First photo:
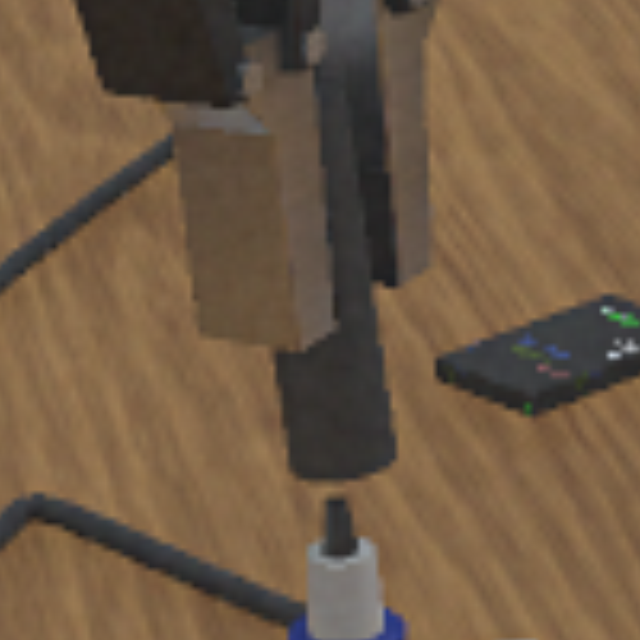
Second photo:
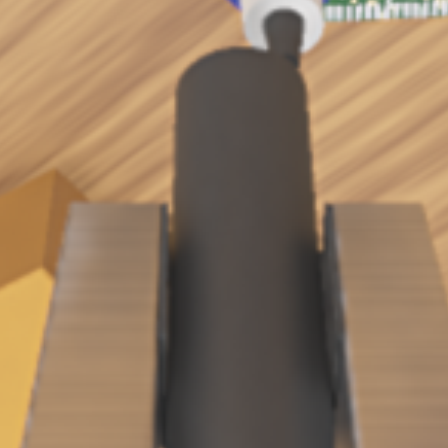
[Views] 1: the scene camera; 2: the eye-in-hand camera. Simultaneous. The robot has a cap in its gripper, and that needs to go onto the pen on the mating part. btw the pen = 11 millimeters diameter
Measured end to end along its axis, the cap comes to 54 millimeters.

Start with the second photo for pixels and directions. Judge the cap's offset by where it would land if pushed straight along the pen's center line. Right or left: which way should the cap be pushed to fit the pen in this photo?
It should be pushed to the right.

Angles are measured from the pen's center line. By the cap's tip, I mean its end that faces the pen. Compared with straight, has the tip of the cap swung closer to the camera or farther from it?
closer

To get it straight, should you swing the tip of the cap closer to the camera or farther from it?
farther

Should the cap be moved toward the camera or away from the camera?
toward the camera
